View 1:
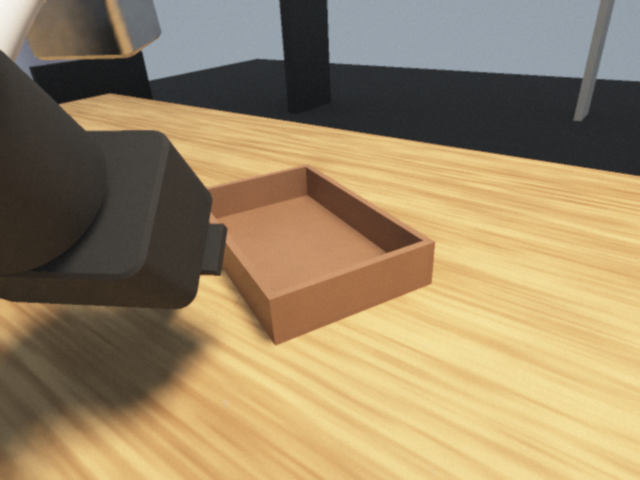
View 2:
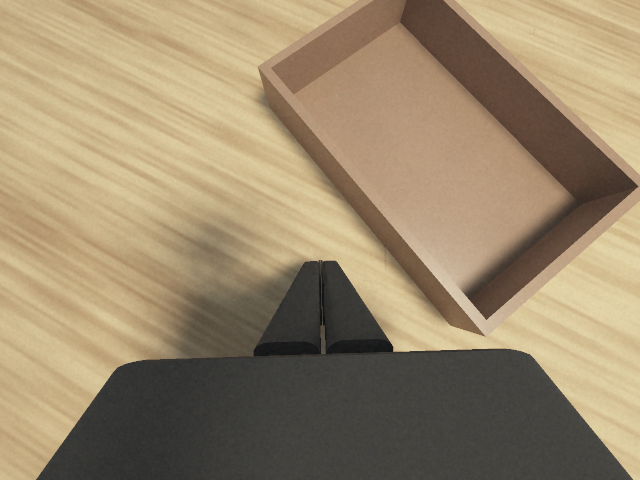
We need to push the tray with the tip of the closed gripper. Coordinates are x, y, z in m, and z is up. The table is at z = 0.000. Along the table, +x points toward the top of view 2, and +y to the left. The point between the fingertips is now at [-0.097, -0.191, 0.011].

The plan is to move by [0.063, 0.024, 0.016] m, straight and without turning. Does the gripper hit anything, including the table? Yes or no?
No
